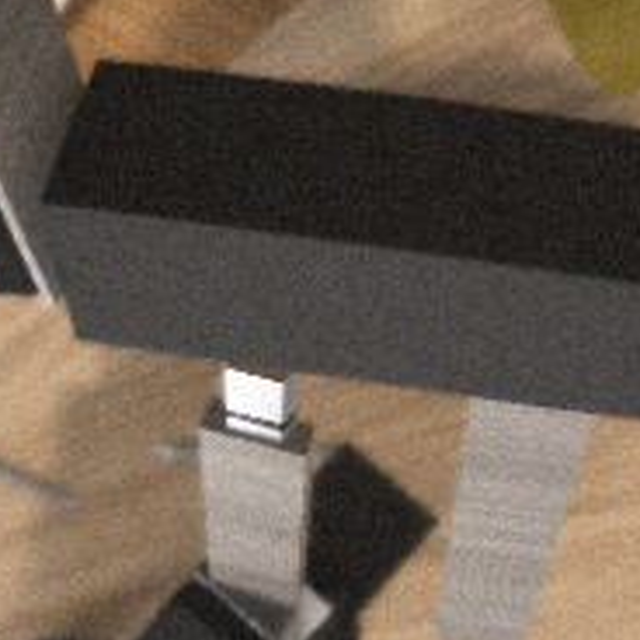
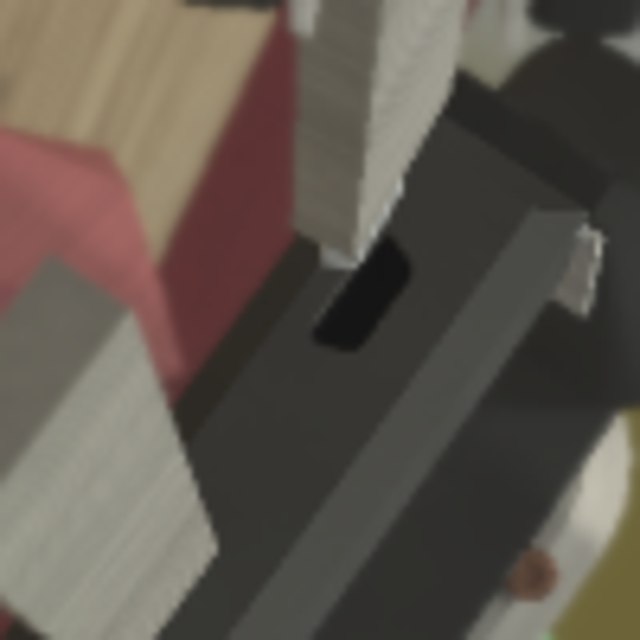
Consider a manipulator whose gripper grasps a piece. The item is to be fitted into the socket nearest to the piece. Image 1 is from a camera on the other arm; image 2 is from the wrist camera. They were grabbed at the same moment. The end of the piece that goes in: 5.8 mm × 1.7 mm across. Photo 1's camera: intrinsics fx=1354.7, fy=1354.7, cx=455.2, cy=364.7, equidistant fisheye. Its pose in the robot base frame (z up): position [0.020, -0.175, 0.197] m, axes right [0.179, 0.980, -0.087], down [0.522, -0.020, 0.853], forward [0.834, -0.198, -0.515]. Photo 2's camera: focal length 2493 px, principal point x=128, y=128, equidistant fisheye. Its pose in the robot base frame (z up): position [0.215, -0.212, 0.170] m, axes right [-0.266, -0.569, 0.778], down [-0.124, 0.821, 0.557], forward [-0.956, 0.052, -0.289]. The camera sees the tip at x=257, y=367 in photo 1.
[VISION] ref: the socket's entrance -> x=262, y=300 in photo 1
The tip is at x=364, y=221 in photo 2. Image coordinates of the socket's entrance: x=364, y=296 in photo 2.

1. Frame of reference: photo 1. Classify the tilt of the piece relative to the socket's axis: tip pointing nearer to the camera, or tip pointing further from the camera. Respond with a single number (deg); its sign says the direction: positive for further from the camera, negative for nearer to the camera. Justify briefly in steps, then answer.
Tip at x=257, y=367
30 mm back along its center line: x=257, y=541
If it were straight, that would be at x=274, y=544
The difference has a component of 4.7 px further from the camera
At about 9.72 px/mm, that's 4.7 / 9.72 = 0.5 mm
Its back end leans asin(0.5 / 30) = 1° that way, so its tip points nearer to the camera
Answer: -1
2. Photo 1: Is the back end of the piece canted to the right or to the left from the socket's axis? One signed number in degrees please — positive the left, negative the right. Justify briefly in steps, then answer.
Tip at x=257, y=367
30 mm back along its center line: x=257, y=541
If it were straight, that would be at x=274, y=544
The difference has a component of 17.3 px to the left
At about 10.77 px/mm, that's 17.3 / 10.77 = 1.6 mm
Its back end leans asin(1.6 / 30) = 3° that way, so its tip points to the right
Answer: 3
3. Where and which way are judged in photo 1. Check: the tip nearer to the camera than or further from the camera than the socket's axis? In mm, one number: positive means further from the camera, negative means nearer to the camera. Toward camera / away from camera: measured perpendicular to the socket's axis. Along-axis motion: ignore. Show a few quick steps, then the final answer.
Photo 1: tip at x=257, y=367, socket at x=262, y=300
Photo 2: tip at x=364, y=221, socket at x=364, y=296
Let g be the gap along the axis, d the offset away from photo 1's camera, and s the offset to the right in photo 1
s ≈ -0.7 mm
In photo 1 it looks 4.9 mm out along the axis: 0.59 g - 0.81 d - 0.01 s = 4.9
In photo 2 it looks 3.5 mm out along the axis: 0.23 g + 0.73 d - 0.65 s = 3.5
Solving: g = 9.8 mm, d = 1.1 mm
Answer: 1.1
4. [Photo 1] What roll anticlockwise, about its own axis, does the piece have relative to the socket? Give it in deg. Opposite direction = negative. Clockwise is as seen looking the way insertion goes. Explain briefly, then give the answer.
Across its tip, its midline runs from x=221, y=357 to x=294, y=377
Matched to the socket, that would run from x=219, y=361 to x=295, y=374
So it's rolled about 6° anticlockwise
Answer: 6
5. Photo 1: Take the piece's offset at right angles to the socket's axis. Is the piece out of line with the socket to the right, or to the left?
left
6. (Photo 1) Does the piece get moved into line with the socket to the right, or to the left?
right
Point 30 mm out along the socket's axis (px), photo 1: x=279, y=505
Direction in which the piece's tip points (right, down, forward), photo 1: [0.13, -0.54, -0.83]
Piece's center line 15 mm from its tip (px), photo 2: x=377, y=110
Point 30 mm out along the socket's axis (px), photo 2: x=370, y=116
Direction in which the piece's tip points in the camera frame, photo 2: [0.05, 0.34, 0.94]
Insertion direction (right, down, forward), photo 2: [0.08, 0.30, 0.95]
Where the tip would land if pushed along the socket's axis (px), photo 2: x=362, y=272
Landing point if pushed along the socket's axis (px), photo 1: x=250, y=289
